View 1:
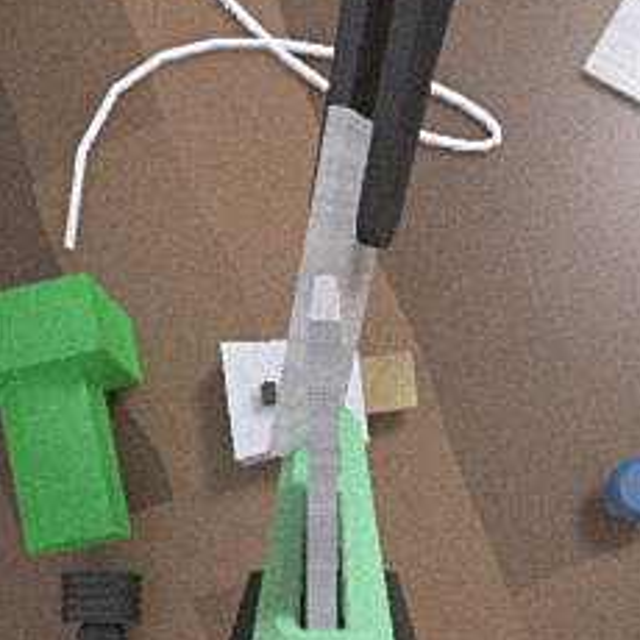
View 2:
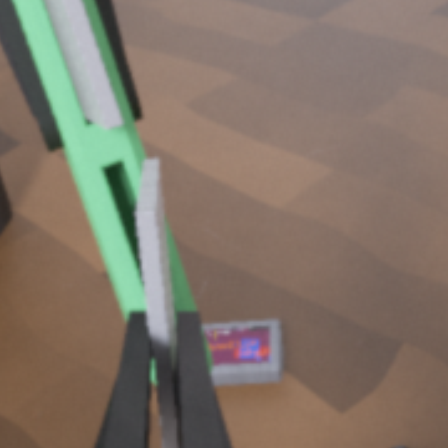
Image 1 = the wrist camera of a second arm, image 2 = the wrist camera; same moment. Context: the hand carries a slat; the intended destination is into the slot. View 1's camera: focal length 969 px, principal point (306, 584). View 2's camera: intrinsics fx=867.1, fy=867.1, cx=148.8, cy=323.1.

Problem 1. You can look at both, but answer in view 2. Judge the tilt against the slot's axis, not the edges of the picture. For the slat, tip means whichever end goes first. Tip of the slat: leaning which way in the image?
Right

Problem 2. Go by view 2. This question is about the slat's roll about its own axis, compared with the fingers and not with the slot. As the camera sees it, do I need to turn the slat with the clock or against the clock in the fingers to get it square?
with

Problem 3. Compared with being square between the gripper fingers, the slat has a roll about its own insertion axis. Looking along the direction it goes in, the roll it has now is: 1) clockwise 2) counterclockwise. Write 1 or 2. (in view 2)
2

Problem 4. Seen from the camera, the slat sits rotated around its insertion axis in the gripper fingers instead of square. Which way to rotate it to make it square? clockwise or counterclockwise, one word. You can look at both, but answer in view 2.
clockwise

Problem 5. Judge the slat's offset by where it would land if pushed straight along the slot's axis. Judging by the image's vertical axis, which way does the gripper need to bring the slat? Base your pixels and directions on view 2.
Down

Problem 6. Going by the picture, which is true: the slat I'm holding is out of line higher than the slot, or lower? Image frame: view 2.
higher

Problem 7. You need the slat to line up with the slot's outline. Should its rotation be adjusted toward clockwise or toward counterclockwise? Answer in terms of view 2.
It should be adjusted toward counterclockwise.

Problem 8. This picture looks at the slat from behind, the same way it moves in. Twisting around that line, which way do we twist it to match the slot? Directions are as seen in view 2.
Counterclockwise.

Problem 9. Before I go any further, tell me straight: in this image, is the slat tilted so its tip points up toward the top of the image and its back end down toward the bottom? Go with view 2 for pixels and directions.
Yes

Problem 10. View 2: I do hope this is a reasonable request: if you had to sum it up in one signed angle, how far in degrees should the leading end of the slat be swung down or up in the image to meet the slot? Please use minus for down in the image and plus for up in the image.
-3°

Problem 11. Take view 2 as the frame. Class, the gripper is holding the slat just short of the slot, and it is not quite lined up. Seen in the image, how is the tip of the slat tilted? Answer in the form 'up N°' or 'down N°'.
up 3°

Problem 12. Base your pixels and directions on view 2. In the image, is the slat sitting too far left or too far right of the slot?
Right
